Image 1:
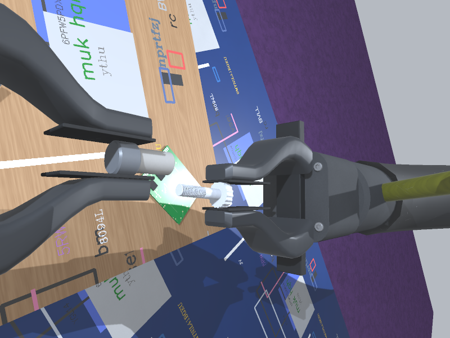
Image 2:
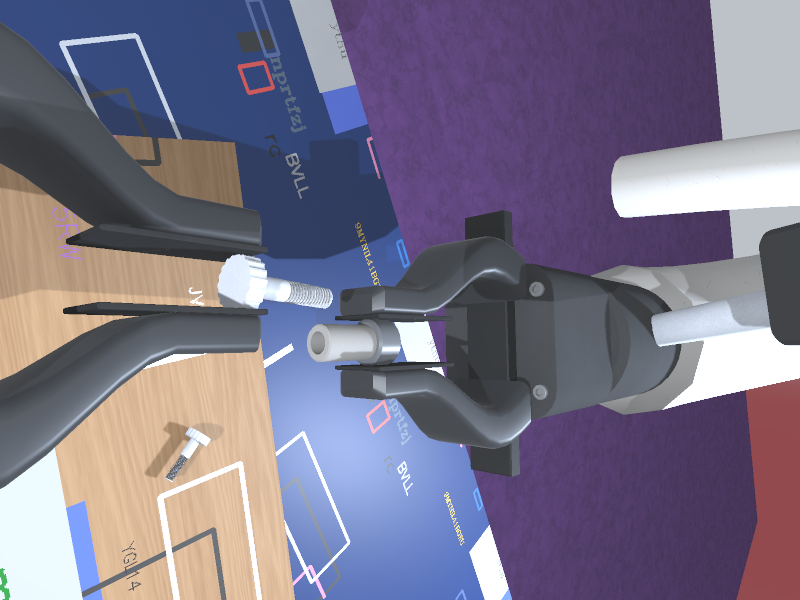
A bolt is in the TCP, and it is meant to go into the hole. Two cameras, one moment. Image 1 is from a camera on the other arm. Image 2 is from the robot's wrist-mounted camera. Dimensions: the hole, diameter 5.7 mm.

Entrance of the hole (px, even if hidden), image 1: (168, 163)
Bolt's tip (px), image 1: (178, 189)
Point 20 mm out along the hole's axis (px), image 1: (204, 167)
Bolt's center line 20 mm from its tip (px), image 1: (215, 194)
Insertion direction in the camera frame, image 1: [-0.68, -0.07, -0.73]
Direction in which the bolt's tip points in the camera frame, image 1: [-0.71, -0.15, -0.69]
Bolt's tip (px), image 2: (325, 298)
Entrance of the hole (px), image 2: (317, 342)
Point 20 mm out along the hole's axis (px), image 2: (244, 343)
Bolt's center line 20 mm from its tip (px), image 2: (254, 285)
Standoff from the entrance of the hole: 0.16 cm
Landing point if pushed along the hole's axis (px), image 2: (331, 298)
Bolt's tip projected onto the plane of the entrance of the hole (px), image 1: (175, 189)

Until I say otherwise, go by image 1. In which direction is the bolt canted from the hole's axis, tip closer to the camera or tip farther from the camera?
Farther

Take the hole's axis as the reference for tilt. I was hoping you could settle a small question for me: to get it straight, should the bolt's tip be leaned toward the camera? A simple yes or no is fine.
Yes

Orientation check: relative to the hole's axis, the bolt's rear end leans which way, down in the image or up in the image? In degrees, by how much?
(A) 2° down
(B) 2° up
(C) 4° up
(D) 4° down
D

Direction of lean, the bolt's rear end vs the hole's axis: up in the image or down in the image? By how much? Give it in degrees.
Down, 4°

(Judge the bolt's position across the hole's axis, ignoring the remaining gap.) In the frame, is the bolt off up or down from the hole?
down

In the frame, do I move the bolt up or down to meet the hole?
up

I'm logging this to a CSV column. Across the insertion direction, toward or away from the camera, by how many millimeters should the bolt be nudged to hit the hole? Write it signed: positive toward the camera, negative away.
-5.9

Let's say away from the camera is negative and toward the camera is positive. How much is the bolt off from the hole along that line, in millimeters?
+5.9 mm

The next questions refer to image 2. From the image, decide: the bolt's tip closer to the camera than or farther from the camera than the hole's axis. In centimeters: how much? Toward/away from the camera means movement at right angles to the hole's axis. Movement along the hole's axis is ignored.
Closer, 0.45 cm

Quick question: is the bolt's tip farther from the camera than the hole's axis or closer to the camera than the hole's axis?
Closer

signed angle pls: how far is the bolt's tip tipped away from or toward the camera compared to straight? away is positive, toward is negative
+2°
